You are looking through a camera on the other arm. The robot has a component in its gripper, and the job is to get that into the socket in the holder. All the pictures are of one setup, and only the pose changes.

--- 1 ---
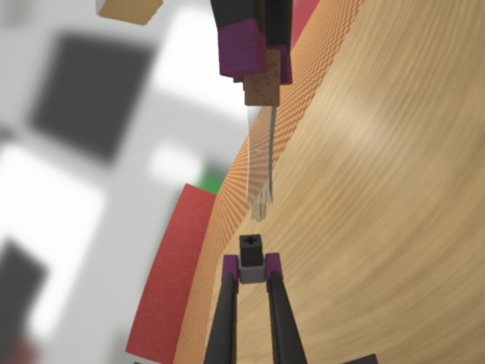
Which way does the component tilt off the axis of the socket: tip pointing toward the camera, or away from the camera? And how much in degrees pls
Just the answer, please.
Away, 5°
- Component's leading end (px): (257,218)
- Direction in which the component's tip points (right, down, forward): [0.01, 0.92, 0.39]

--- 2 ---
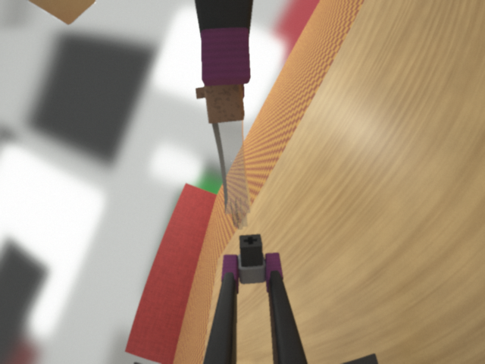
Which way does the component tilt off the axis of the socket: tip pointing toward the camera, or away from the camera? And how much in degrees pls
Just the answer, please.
Away, 8°
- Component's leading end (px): (240,225)
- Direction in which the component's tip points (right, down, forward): [0.09, 0.89, 0.44]

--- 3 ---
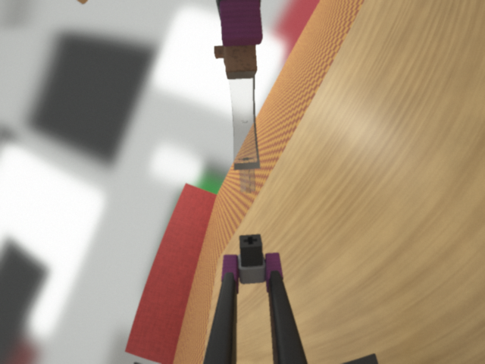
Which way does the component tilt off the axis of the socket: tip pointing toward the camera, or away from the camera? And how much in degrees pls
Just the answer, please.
0°
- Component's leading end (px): (247,190)
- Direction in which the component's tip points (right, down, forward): [0.06, 0.95, 0.30]
